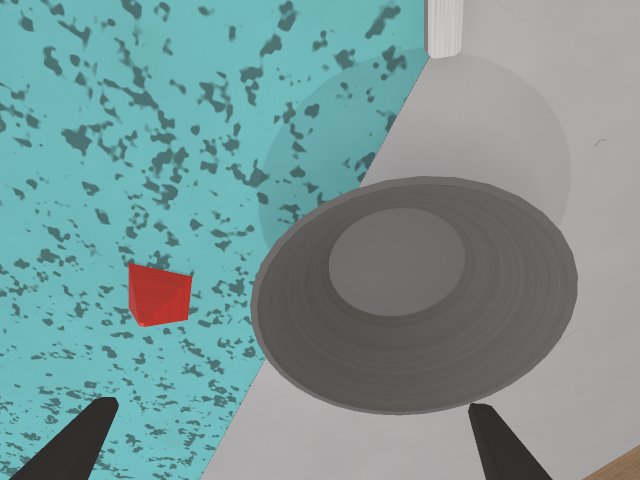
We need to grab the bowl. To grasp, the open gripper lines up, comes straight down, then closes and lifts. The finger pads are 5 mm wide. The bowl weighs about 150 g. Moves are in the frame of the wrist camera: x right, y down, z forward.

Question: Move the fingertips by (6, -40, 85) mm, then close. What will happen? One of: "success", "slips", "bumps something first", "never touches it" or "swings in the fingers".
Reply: swings in the fingers

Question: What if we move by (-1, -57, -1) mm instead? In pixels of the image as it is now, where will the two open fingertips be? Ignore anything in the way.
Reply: (110, 184) and (464, 185)
